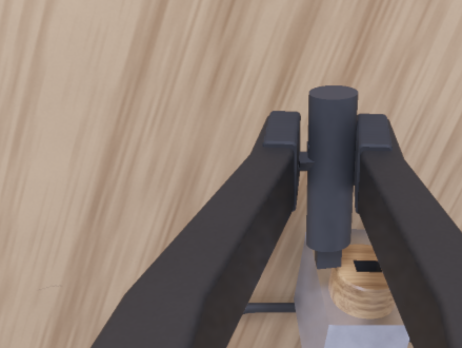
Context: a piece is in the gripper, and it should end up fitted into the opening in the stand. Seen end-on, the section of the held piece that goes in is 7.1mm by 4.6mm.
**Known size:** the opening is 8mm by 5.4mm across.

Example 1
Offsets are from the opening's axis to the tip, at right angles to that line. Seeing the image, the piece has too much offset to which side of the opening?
The left
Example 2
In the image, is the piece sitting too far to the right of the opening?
No
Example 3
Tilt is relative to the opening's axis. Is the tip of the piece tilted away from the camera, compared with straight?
Yes
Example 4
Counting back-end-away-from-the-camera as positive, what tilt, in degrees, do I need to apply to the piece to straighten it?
2 degrees
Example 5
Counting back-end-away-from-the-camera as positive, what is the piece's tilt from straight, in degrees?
-2 degrees
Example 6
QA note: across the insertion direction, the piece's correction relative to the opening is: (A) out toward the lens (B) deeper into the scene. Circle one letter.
B
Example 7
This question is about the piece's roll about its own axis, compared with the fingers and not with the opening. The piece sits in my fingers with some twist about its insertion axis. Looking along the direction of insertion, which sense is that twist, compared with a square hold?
Counterclockwise
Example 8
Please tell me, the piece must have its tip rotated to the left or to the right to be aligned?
To the left.
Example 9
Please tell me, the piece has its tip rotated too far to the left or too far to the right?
Too far to the right.
